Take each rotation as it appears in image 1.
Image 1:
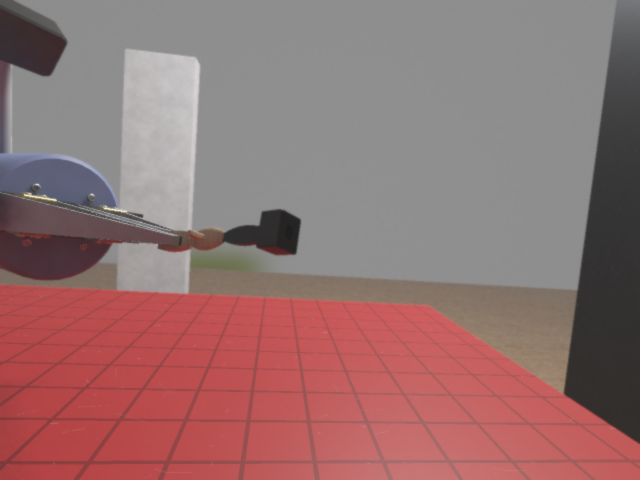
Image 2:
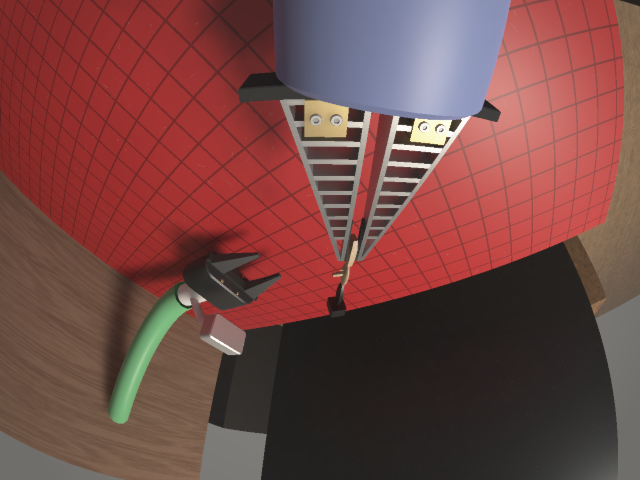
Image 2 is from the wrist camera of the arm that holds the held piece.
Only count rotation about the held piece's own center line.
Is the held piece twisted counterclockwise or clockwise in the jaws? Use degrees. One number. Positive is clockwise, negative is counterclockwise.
+12
